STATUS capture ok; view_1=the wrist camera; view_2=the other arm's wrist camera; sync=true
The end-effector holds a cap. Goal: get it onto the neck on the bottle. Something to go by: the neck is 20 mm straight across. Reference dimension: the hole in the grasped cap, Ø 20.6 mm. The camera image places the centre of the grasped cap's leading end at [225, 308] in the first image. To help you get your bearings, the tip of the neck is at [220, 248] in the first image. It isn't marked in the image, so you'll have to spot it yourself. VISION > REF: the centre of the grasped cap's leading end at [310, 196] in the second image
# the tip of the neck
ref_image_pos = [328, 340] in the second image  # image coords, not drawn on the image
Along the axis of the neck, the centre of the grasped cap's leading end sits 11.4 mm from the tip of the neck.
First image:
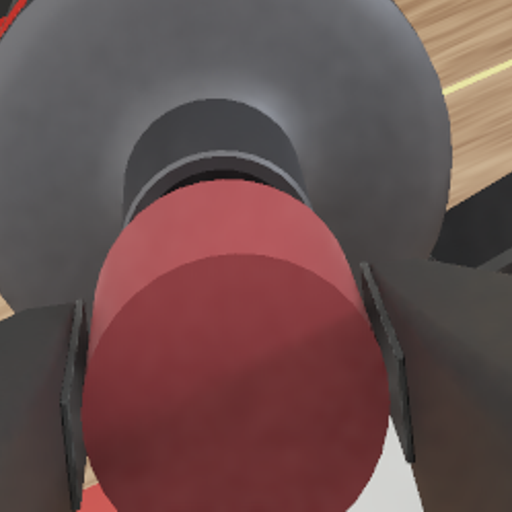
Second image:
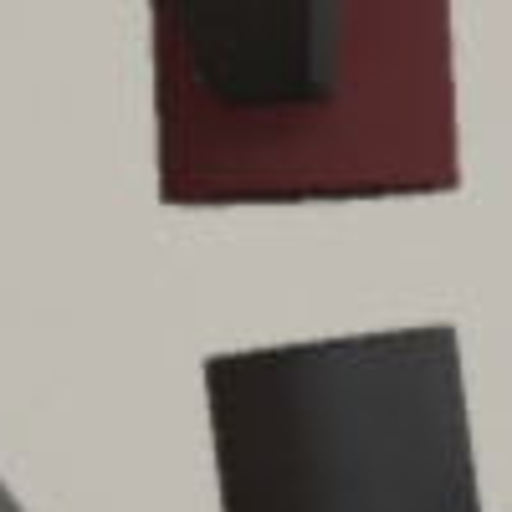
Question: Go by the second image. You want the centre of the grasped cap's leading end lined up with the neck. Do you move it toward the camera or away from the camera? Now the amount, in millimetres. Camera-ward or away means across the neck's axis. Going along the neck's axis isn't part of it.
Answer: toward, 0.2 mm
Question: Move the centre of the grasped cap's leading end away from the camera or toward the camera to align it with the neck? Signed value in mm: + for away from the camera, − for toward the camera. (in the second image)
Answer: -0.2
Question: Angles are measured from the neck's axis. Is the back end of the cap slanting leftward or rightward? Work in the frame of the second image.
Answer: It slants rightward.
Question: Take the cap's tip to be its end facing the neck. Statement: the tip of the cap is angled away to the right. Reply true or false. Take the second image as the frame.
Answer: false
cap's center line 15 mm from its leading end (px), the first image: [235, 394]
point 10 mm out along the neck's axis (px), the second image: [311, 213]
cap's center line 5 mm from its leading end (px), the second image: [306, 133]
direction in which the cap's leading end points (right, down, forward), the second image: [0.05, 1.00, -0.04]
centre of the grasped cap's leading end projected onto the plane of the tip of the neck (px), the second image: [329, 339]
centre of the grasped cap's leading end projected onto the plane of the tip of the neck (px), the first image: [218, 249]
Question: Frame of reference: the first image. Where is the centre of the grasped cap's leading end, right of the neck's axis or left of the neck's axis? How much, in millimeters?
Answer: left, 0.2 mm
